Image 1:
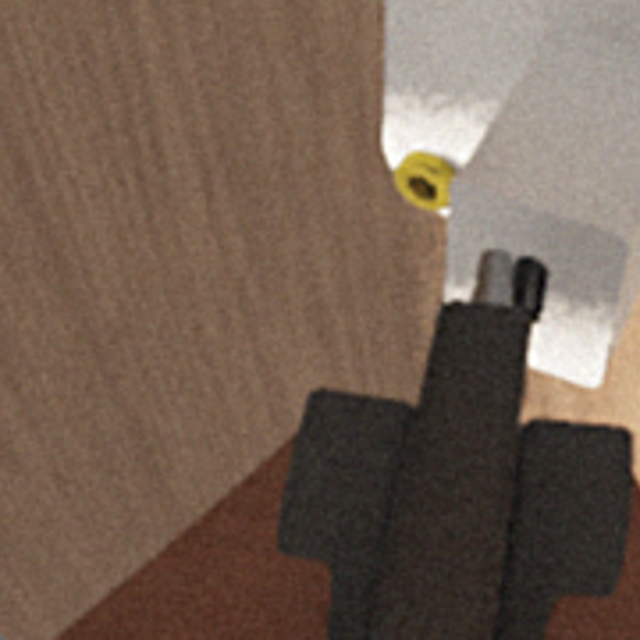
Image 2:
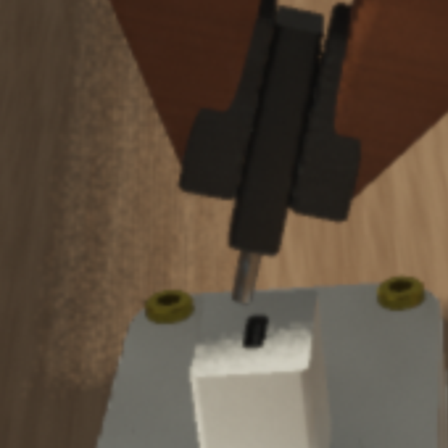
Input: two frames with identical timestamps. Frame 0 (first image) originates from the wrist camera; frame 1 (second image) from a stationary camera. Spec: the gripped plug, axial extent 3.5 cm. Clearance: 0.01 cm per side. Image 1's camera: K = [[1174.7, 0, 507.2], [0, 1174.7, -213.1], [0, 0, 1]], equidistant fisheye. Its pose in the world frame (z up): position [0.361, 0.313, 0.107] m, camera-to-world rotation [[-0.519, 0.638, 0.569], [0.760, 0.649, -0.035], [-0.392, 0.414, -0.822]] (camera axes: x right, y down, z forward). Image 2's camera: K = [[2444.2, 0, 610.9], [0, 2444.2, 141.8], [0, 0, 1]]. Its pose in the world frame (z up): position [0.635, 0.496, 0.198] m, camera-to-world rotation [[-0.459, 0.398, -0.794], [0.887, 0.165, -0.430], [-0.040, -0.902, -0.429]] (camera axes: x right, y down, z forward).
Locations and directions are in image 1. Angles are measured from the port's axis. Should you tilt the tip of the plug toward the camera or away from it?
toward
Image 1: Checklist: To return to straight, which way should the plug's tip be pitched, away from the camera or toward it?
The tip should be pitched 13° toward the camera.
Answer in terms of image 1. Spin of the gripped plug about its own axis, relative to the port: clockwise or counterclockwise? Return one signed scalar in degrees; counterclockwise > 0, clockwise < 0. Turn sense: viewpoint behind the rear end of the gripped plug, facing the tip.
2
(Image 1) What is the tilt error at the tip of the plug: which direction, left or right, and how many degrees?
Left, 14°
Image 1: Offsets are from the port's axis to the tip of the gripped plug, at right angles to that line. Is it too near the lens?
Yes
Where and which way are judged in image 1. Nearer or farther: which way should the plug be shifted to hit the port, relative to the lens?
Farther
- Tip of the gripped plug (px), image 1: [494, 288]
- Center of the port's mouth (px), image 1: [528, 291]
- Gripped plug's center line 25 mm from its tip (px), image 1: [445, 574]
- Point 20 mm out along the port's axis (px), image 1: [410, 500]
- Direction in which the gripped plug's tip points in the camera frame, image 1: [0.10, -0.32, 0.94]
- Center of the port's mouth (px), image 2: [255, 331]
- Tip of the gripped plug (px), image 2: [242, 293]
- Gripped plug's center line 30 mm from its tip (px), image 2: [293, 56]
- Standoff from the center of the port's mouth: 3.4 mm
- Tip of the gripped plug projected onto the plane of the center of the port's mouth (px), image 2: [245, 317]
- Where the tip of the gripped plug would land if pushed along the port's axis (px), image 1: [513, 255]
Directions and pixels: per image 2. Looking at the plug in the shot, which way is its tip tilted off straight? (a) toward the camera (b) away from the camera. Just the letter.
a
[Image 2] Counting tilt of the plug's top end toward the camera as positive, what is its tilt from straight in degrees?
-7°
